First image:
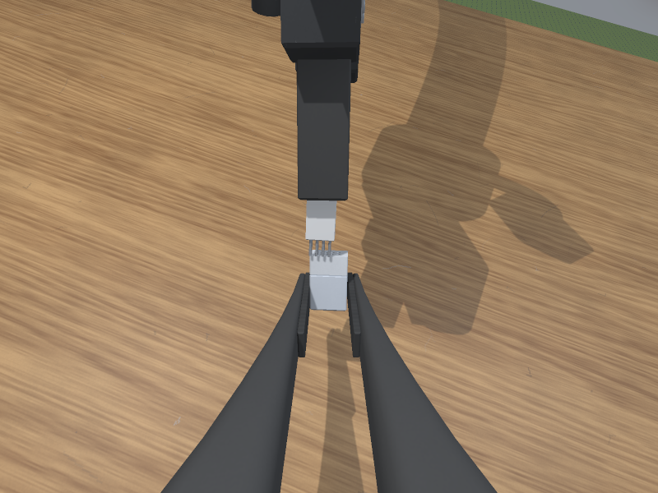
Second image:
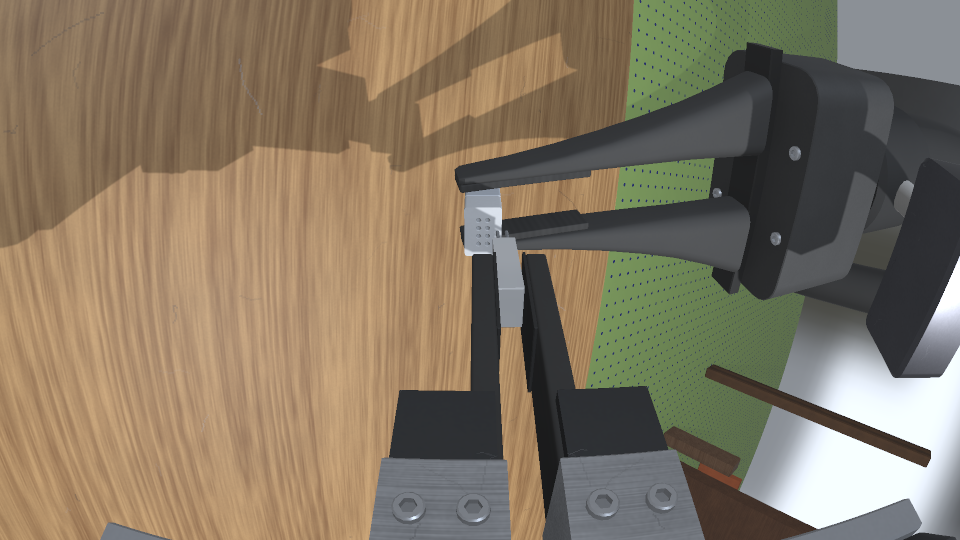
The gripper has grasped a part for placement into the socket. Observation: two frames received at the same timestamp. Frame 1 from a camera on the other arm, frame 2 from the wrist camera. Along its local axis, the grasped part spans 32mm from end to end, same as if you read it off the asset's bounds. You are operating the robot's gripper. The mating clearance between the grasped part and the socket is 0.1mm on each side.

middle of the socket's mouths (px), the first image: (329, 253)
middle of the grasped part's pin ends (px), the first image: (319, 255)
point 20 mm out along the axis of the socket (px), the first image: (330, 205)
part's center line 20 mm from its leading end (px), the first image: (321, 206)
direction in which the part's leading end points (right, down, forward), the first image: [-0.05, 0.97, 0.25]
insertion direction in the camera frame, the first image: [-0.01, 0.97, 0.23]
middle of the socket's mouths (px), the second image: (482, 232)
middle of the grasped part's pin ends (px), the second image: (501, 243)
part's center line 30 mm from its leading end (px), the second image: (509, 302)
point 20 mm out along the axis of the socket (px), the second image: (483, 270)
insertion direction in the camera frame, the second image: [0.00, -0.53, 0.85]
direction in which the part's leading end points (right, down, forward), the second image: [-0.02, -0.50, 0.86]
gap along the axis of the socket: 0.3 mm
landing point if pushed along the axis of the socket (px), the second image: (501, 243)
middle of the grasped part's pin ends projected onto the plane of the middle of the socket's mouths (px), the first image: (319, 256)

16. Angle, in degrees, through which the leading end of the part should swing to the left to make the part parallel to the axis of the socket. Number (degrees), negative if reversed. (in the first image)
-2

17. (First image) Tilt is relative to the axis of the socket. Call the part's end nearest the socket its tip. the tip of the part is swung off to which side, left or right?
left

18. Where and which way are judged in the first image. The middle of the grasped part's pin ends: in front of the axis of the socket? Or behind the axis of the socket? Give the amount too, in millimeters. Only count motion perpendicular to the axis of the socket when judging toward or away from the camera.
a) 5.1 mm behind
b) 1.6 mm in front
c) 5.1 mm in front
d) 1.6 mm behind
c

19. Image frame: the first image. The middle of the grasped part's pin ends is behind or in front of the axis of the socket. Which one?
in front
